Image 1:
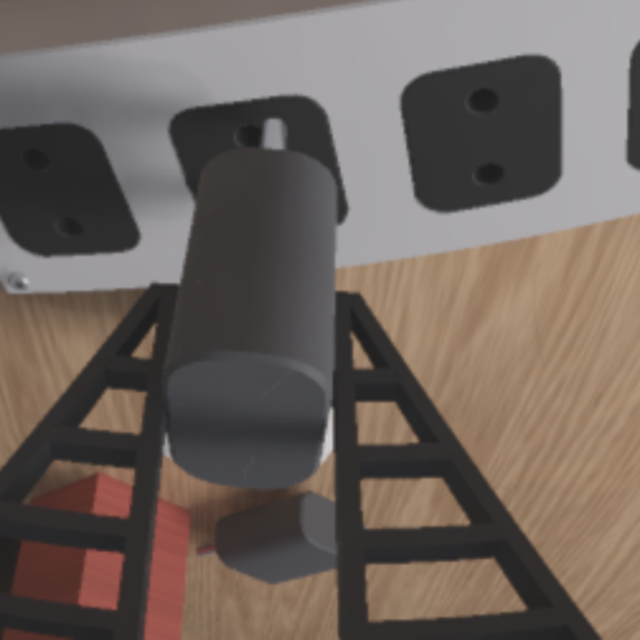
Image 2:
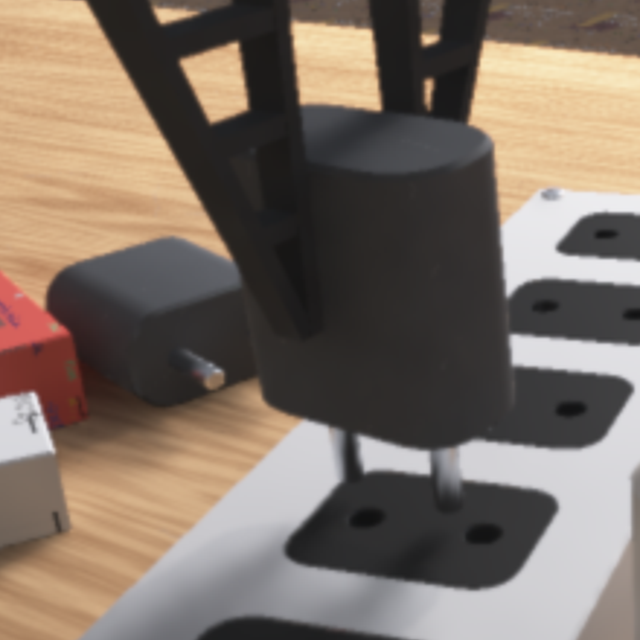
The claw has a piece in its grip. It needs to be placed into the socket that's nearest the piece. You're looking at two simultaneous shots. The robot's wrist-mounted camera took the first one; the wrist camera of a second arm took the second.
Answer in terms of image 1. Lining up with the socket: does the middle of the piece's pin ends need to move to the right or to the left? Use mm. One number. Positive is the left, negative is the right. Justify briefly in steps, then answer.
Leading end at (272, 164), socket at (261, 174)
Gap along the axis ≈ 3.2 mm
Pushed straight in, it lands at (272, 153)
Its miss has a component of 10.7 px to the right
Scale that way ≈ 5.36 px/mm
Offset = 10.7 / 5.36 = 2.0 mm
Answer: 2.0

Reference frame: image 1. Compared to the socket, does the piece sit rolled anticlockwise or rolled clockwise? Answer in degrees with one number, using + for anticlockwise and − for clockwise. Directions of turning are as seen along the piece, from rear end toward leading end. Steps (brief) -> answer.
Across its leading end, its midline runs from (260, 163) to (283, 165)
Matched to the socket, that would run from (261, 165) to (283, 163)
So it's rolled about 14° clockwise
Answer: -14

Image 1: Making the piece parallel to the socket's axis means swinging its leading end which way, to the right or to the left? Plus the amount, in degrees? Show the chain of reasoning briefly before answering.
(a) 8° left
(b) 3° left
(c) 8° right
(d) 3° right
Leading end at (272, 164)
50 mm back along its center line: (248, 396)
If it were straight, that would be at (265, 395)
The difference has a component of 16.7 px to the left
At about 7.11 px/mm, that's 16.7 / 7.11 = 2.3 mm
Its rear end leans asin(2.3 / 50) = 3° that way, so its leading end points to the right
Answer: b

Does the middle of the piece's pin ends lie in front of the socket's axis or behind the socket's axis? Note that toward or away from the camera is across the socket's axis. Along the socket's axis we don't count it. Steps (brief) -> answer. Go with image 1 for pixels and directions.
Image 1: leading end at (272, 164), socket at (261, 174)
Image 2: leading end at (399, 492), socket at (423, 525)
Let g be the gap along the axis, d the offset away from image 1's camera, and s the offset to the right in image 1
s ≈ 2.0 mm
In image 1 it looks -1.9 mm out along the axis: 0.69 g + 0.72 d - 0.01 s = -1.9
In image 2 it looks 5.4 mm out along the axis: 0.86 g - 0.32 d + 0.39 s = 5.4
Solving: g = 3.2 mm, d = -5.7 mm
Answer: In front

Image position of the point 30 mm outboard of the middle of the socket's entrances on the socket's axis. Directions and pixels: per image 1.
(255, 296)

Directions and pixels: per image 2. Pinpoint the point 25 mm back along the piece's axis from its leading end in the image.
(379, 345)

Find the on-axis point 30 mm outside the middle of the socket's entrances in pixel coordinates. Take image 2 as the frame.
(405, 343)

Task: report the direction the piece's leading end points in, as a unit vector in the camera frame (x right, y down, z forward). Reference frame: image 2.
[0.06, 0.86, 0.50]

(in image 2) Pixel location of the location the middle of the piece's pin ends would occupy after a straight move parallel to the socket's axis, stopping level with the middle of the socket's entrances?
(401, 510)

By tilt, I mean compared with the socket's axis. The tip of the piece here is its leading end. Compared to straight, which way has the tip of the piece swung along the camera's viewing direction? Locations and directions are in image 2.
Away from the camera

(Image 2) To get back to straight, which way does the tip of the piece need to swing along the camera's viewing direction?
Toward the camera
